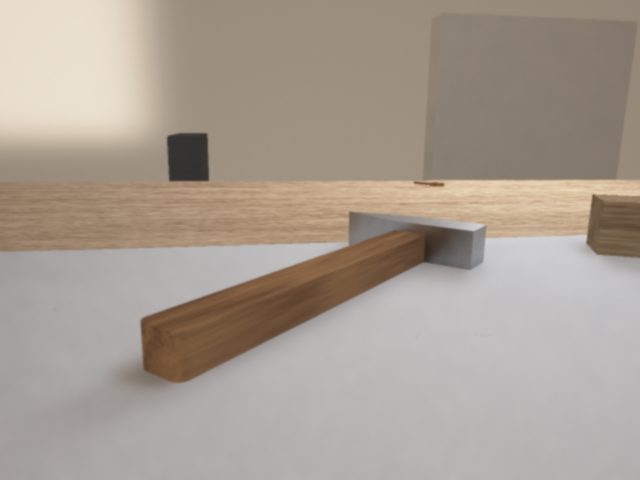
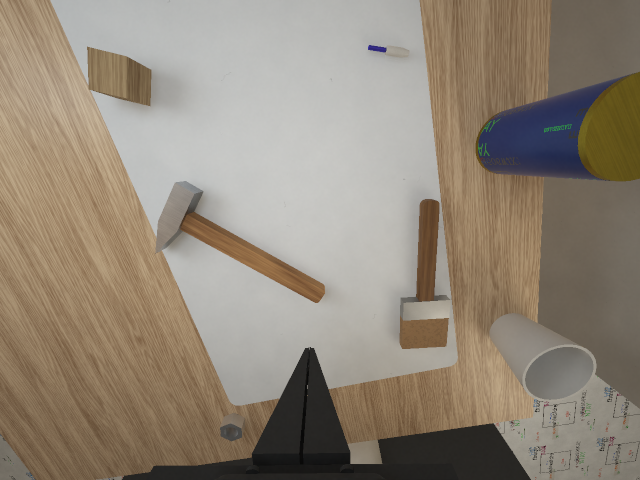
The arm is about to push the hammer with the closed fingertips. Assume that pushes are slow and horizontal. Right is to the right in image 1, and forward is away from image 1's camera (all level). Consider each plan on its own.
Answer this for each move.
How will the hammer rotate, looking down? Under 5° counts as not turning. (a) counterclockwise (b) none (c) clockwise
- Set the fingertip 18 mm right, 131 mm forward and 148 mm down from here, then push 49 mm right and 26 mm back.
a
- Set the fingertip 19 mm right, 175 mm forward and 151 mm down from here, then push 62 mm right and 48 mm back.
a
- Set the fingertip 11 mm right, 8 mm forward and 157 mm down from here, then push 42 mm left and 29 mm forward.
c
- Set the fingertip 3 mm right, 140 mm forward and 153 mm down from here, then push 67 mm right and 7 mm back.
a
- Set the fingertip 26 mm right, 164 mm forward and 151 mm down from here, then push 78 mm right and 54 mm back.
a
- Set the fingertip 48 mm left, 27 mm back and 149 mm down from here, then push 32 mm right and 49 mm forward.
b
